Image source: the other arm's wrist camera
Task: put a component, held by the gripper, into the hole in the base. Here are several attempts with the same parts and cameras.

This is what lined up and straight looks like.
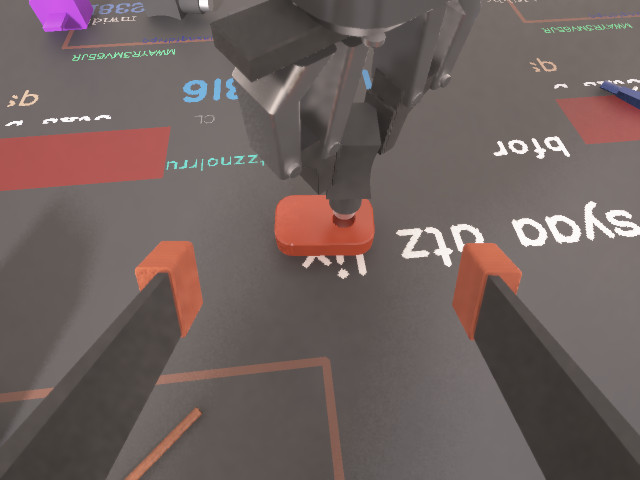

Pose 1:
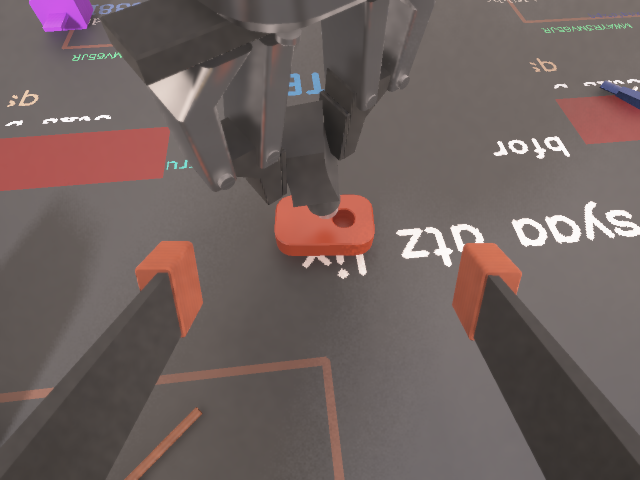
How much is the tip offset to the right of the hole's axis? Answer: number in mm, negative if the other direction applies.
-8
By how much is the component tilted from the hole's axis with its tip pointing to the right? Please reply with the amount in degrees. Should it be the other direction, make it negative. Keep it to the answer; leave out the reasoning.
+12
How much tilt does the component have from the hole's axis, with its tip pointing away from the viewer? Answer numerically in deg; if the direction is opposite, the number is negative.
+7
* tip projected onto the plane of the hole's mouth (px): (326, 224)

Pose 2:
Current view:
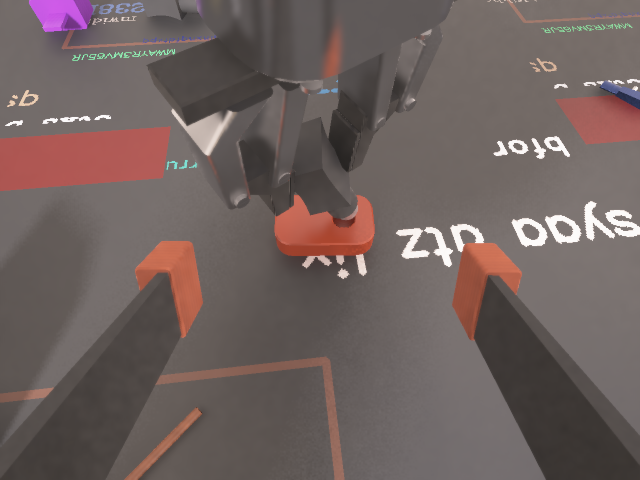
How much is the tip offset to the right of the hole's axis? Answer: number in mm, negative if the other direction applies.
+2
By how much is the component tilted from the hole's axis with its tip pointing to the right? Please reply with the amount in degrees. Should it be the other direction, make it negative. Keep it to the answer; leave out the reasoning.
+23
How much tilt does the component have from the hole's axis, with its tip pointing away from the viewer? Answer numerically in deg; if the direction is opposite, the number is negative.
+12
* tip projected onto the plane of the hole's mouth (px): (347, 216)

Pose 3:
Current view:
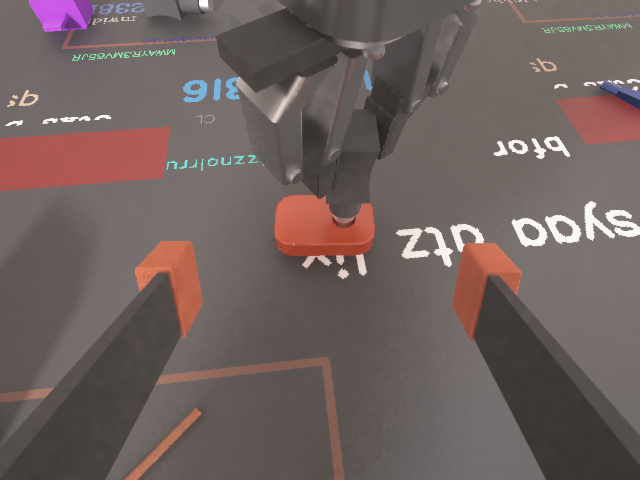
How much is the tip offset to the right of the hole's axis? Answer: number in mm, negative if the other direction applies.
0
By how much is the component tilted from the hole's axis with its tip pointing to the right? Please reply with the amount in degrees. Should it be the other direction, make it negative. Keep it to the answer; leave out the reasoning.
0
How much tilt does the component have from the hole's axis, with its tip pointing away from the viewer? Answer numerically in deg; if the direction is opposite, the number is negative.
0
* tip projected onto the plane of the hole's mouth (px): (343, 217)
